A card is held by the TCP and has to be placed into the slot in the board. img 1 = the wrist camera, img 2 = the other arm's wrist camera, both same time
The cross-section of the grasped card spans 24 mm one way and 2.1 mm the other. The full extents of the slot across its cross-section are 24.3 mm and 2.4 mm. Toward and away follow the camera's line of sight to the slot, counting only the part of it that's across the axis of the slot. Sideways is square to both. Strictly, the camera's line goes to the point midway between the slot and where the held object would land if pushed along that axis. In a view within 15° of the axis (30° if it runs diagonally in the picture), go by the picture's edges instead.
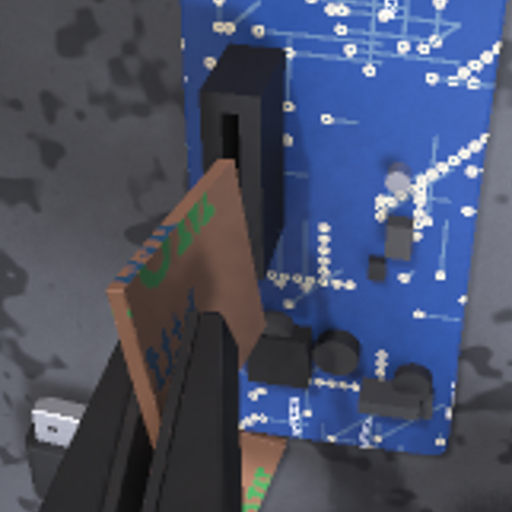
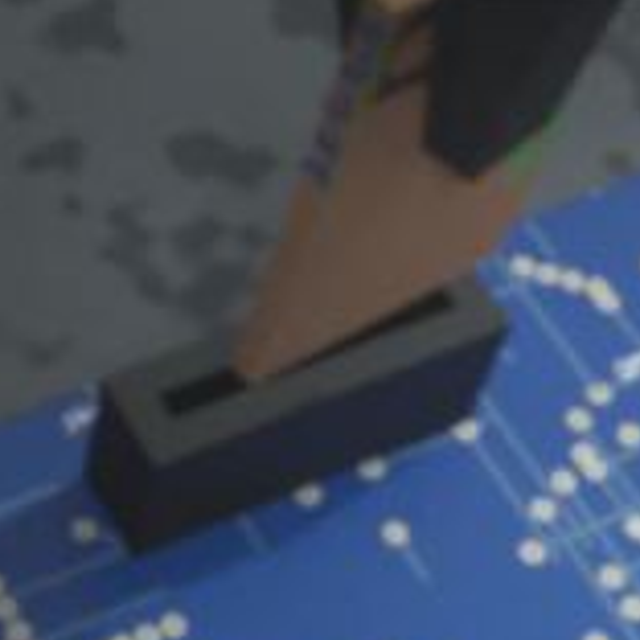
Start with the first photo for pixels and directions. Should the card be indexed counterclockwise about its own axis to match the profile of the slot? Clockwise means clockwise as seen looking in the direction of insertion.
No

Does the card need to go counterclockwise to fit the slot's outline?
No

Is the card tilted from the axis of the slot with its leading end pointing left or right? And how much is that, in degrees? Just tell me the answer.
8° right

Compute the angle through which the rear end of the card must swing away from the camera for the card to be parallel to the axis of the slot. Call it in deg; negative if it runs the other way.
6

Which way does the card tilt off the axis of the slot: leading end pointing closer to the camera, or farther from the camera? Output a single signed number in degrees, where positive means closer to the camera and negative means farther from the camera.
-6
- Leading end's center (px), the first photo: [243, 244]
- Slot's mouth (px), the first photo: [232, 190]
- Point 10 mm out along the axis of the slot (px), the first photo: [212, 234]
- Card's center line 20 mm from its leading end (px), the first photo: [184, 328]
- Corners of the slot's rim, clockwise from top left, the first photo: [220, 112], [238, 114], [244, 261], [227, 259]
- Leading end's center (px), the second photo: [367, 310]
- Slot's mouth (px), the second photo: [309, 349]
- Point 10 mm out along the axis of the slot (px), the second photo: [336, 269]
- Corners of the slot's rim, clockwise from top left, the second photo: [156, 394], [441, 282], [458, 306], [172, 420]
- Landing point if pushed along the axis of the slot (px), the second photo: [336, 396]
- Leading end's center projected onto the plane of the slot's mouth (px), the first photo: [263, 196]
